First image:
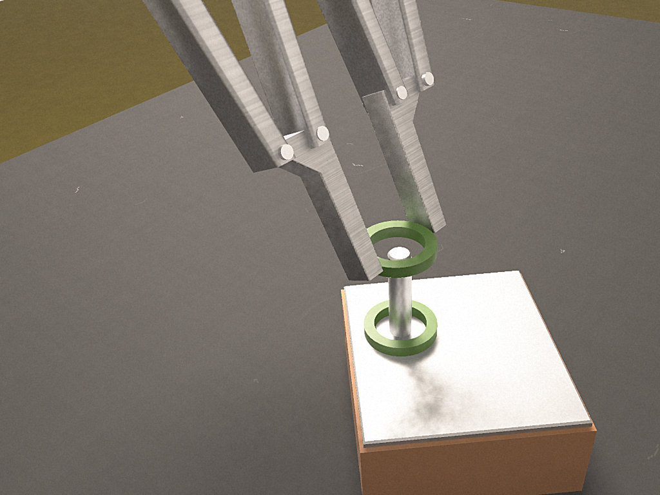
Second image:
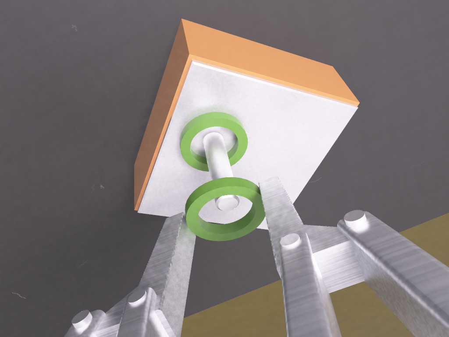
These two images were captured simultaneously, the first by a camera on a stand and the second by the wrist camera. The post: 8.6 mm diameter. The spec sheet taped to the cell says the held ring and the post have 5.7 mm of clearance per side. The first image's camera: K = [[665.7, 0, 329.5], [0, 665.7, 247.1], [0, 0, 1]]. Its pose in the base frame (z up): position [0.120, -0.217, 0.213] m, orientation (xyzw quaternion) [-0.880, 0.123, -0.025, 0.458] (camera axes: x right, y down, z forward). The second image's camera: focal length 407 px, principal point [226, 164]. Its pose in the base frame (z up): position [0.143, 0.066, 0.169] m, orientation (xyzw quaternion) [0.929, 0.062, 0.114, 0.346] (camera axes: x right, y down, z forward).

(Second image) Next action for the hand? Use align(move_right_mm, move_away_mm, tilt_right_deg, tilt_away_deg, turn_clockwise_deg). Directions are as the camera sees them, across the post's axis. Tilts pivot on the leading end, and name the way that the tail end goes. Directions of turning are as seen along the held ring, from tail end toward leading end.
align(1.2, 0.1, 1, 0, 0)
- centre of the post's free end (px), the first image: [399, 253]
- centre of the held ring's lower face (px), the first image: [396, 253]
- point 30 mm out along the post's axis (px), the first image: [398, 179]
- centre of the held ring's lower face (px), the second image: [224, 205]
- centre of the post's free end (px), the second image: [228, 204]
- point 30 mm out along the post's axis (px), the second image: [245, 277]
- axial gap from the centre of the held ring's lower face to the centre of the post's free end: 0.3 mm
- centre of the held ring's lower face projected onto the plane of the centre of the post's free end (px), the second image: [224, 204]
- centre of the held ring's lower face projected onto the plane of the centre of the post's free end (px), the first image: [396, 254]
